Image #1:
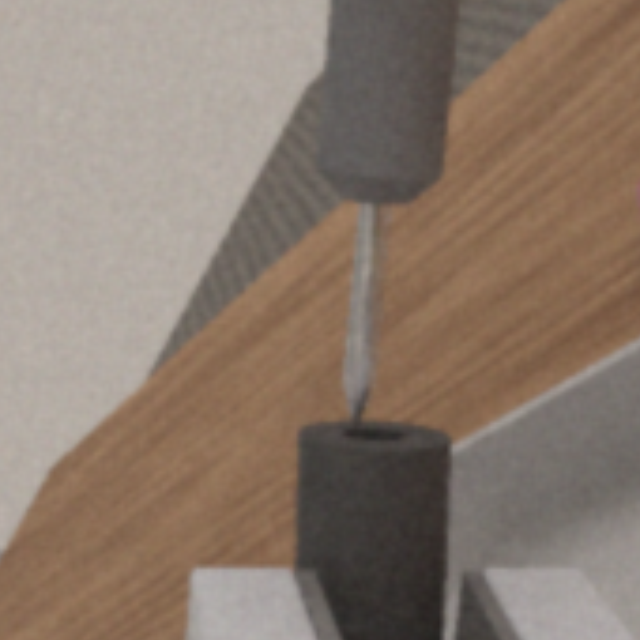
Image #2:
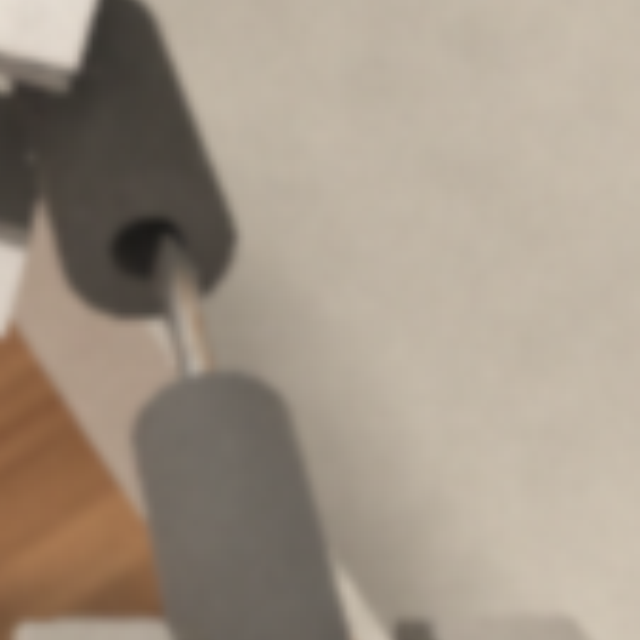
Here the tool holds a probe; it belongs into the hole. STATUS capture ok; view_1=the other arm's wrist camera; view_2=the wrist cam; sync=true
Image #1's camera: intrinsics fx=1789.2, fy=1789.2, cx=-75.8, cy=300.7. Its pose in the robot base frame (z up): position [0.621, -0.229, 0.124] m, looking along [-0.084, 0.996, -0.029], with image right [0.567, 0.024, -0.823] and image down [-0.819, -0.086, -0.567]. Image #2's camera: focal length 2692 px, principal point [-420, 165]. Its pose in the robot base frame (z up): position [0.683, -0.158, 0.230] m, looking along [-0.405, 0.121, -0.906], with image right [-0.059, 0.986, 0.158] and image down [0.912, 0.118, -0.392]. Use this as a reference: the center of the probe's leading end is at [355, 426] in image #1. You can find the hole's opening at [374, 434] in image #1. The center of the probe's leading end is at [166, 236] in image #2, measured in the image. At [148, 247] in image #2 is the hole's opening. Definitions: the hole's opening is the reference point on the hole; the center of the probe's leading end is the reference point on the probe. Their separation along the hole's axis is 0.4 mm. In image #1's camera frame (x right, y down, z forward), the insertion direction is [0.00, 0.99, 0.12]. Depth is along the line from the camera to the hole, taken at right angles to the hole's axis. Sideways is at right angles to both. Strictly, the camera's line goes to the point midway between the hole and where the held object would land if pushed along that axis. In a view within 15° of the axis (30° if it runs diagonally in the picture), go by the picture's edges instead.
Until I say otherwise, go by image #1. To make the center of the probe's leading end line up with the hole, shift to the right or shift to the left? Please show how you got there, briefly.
Tip at [355, 426], hole at [374, 434]
Gap along the axis ≈ 0.4 mm
Pushed straight in, it lands at [355, 432]
Its miss has a component of 19.4 px to the left
Scale that way ≈ 14.65 px/mm
Offset = 19.4 / 14.65 = 1.3 mm
So: right
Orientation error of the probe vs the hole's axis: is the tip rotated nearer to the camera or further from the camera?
further
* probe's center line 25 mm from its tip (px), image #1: [388, 70]
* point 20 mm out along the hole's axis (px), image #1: [383, 148]
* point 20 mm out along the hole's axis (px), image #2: [217, 457]
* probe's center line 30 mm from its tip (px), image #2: [248, 590]
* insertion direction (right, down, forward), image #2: [0.00, -0.52, 0.85]
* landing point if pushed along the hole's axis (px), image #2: [164, 232]
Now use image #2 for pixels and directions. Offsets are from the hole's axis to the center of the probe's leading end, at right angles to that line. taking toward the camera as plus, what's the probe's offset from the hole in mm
+0.7 mm
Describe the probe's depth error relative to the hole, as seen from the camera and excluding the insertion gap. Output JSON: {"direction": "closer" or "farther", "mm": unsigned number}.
{"direction": "closer", "mm": 0.7}
